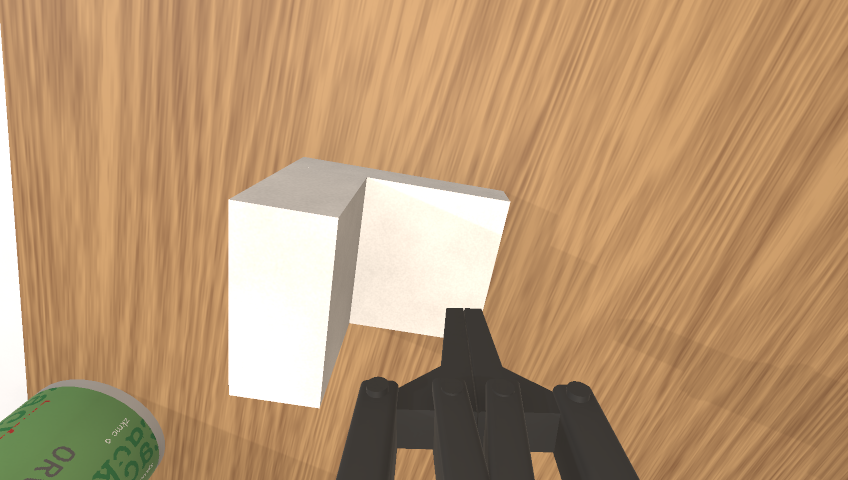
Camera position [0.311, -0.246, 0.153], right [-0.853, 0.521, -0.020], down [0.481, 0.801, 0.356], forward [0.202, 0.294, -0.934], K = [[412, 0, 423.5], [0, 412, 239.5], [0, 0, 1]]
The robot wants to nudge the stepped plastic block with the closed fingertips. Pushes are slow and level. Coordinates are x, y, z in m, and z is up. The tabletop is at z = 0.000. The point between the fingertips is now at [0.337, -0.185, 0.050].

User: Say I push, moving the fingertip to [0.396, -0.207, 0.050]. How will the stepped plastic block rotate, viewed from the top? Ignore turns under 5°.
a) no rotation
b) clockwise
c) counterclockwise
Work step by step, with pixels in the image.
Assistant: The push goes from [463, 323] to [258, 355].
In the image, it goes mostly left.
The center of mass is at [351, 263]. Projected to the push's height, it's at [334, 302].
The push's line passes below the center of mass.
Pushing left, below the center of mass, turns it clockwise.
Answer: b

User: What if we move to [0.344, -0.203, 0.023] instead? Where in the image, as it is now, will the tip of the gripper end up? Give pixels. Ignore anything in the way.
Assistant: [415, 250]

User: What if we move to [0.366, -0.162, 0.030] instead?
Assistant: [422, 374]
